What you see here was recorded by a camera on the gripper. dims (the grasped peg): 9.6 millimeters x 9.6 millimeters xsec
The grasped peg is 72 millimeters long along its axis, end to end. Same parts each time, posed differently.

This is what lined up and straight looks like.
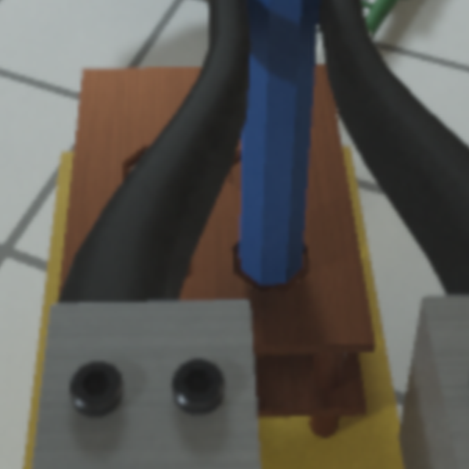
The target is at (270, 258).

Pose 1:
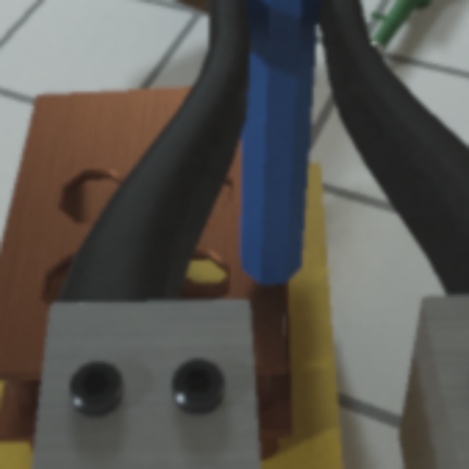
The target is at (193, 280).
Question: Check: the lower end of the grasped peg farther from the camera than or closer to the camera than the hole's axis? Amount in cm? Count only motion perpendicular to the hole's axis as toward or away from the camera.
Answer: 0.03 cm farther

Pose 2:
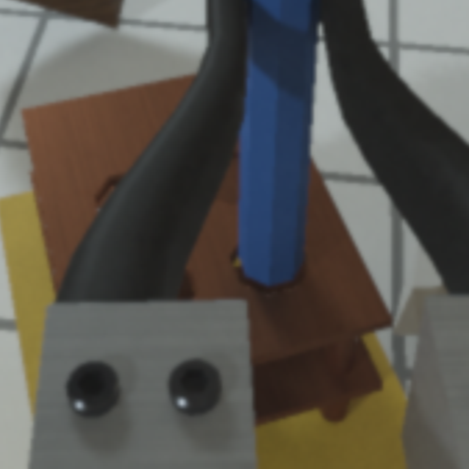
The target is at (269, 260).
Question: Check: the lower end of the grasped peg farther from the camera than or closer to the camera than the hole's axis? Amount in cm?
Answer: 0.03 cm closer

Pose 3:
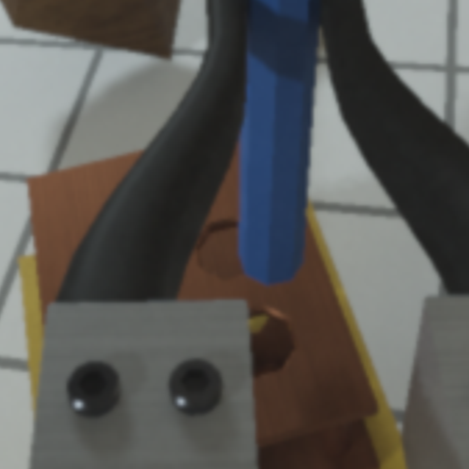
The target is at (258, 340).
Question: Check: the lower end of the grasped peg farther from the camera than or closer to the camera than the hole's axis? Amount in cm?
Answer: 0.81 cm farther

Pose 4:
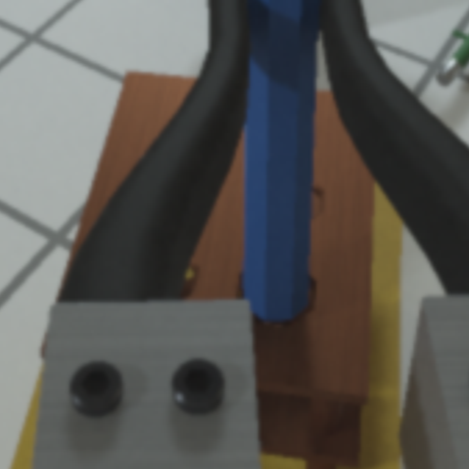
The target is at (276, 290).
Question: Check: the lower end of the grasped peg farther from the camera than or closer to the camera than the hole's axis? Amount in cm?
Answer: 0.16 cm closer

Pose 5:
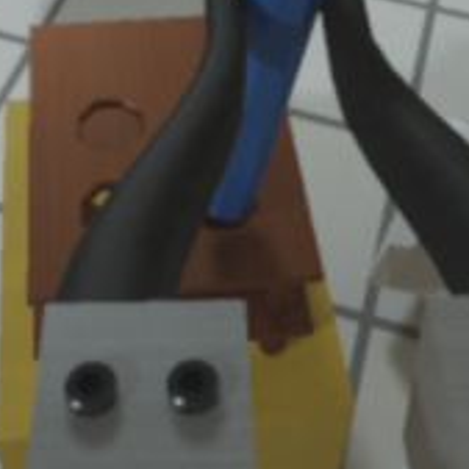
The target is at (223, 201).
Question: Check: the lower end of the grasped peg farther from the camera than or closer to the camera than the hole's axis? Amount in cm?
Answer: 0.06 cm closer

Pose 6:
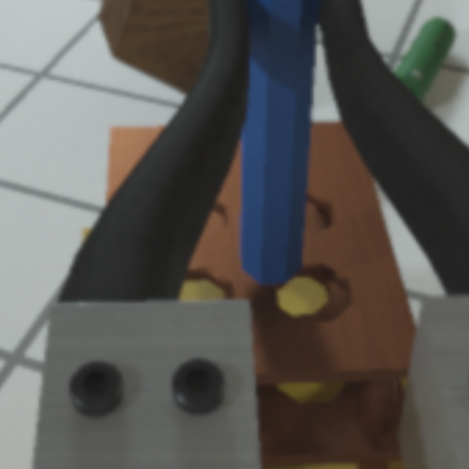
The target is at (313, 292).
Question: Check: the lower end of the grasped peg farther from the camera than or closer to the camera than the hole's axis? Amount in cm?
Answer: 0.42 cm farther

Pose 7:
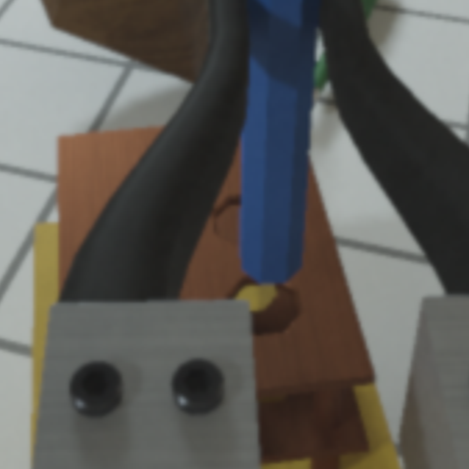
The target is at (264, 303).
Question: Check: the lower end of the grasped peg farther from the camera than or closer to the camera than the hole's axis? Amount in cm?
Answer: 0.12 cm farther
